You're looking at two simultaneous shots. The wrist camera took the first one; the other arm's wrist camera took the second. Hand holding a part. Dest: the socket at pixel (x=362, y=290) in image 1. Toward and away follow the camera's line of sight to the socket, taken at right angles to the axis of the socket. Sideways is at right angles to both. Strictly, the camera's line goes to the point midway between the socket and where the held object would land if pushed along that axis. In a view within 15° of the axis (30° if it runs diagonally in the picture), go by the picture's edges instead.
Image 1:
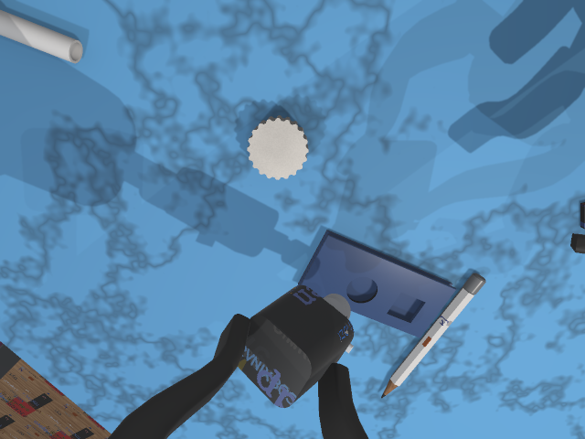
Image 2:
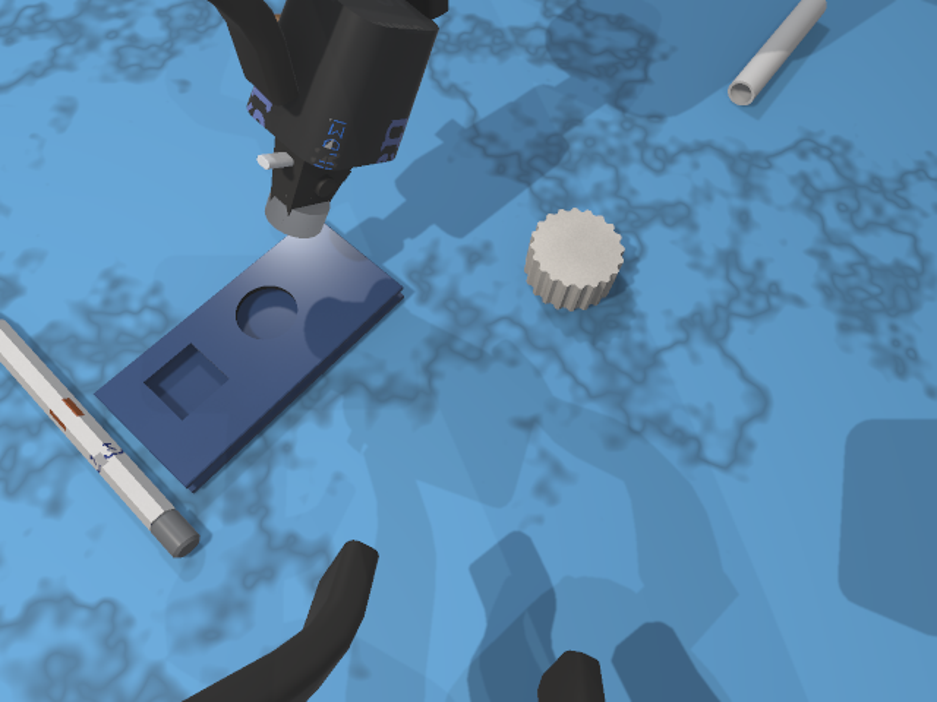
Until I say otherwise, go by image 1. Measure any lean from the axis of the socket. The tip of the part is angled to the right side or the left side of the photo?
It is angled to the right side.
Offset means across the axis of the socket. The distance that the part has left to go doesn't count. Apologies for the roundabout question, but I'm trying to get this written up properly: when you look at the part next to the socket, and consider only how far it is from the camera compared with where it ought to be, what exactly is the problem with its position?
It's too close to the camera
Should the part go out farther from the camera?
Yes
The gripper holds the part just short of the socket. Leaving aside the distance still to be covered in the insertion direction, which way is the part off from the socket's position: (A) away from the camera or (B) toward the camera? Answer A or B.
B
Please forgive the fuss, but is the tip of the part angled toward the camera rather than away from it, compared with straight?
No
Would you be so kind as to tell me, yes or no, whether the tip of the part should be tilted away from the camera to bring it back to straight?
No
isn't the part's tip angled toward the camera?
no
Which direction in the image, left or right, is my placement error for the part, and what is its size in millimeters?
Left, 18.8 mm
